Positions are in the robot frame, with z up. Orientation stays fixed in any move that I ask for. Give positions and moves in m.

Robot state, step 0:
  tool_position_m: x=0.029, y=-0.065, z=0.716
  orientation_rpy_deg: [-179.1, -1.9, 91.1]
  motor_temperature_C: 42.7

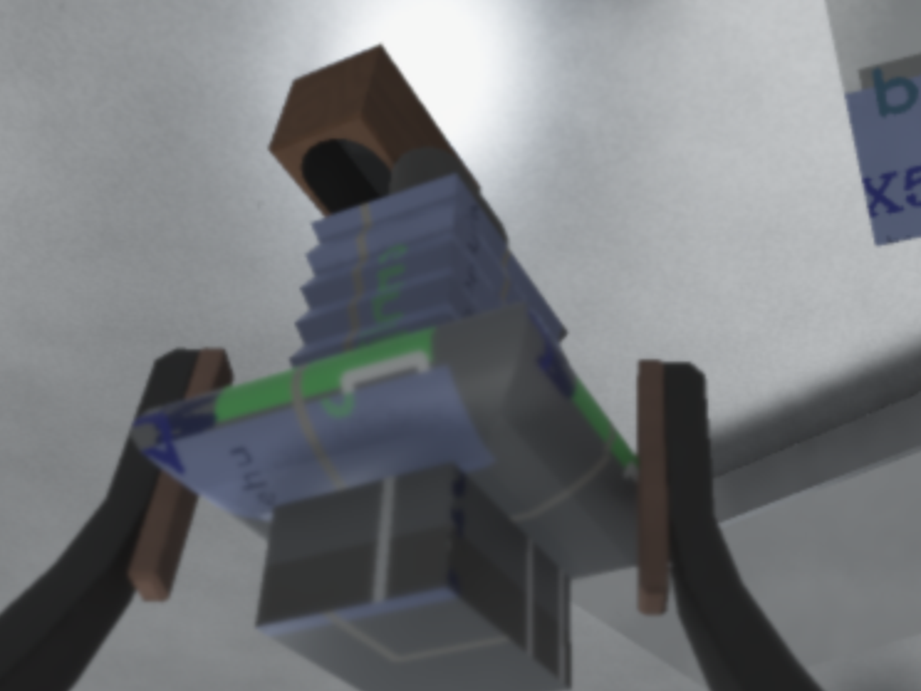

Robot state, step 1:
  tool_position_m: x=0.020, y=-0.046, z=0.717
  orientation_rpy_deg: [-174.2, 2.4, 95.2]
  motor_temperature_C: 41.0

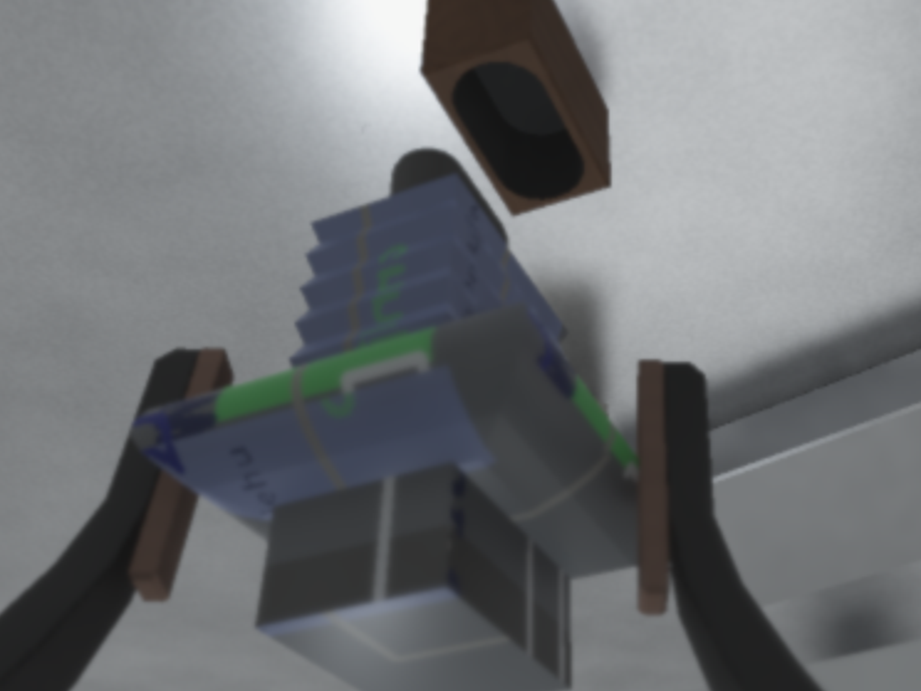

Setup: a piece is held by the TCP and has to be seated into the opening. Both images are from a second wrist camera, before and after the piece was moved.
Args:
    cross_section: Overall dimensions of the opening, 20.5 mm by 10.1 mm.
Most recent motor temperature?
41.0 C
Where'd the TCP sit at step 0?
x=0.029, y=-0.065, z=0.716
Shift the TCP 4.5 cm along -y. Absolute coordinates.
x=0.020, y=-0.091, z=0.717
